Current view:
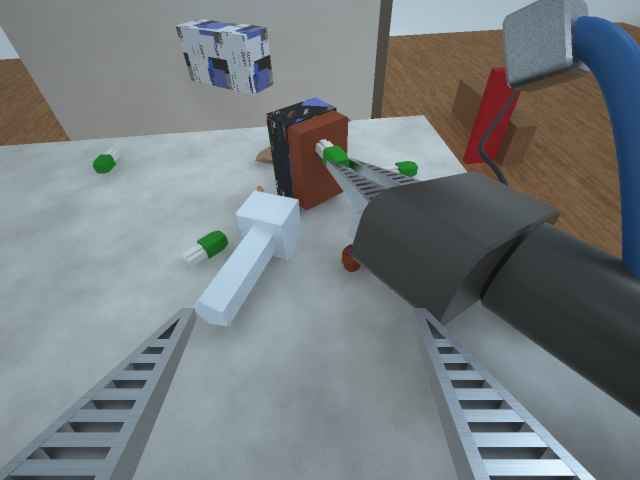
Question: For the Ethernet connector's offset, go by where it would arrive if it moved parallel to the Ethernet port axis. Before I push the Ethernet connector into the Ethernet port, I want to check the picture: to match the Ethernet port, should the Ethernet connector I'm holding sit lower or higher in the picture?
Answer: lower

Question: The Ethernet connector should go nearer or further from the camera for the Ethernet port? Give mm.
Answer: Further, 3 mm.

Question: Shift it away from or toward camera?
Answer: Away

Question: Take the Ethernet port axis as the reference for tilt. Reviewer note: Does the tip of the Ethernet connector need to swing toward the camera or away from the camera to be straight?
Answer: The tip needs to swing 10° toward the camera.

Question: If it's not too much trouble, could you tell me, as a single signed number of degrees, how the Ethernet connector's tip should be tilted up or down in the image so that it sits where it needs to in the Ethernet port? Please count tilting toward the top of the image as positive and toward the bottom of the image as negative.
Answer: -9°
